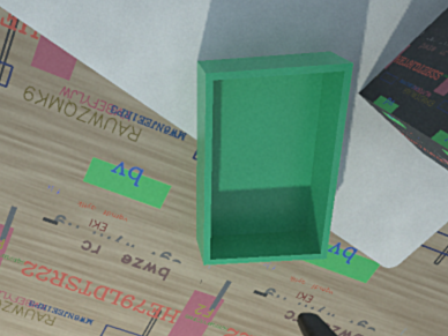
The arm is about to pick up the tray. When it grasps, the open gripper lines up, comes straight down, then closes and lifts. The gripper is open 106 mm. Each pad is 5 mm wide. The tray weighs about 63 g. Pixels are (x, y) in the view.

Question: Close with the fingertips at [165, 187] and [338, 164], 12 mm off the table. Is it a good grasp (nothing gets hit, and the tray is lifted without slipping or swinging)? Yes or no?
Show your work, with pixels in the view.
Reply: Way in: clear.
The fingers overlap it by 18 mm from their tips.
Width at the pads: 76 mm
Once gripped, the pads press on it about 5° from head-on.
Weight: about 63 g
Center of mass: [261, 160], 10 mm horizontally from the middle of where it's gripped
The pads can hold that.
Answer: Yes
